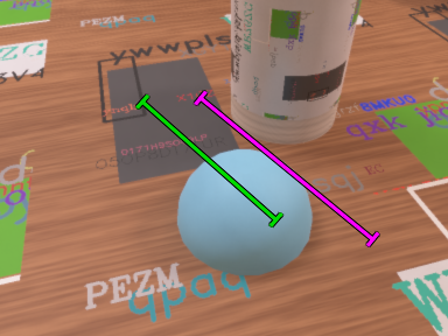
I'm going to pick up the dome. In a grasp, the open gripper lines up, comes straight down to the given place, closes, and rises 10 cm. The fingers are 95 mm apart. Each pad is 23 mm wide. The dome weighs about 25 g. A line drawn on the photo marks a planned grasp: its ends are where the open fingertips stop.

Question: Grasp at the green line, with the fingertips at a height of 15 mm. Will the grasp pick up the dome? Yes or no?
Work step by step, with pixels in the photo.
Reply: Open fingertips: (142, 101) and (276, 219)
Way in: a finger hits the dome at (283, 208).
Answer: No
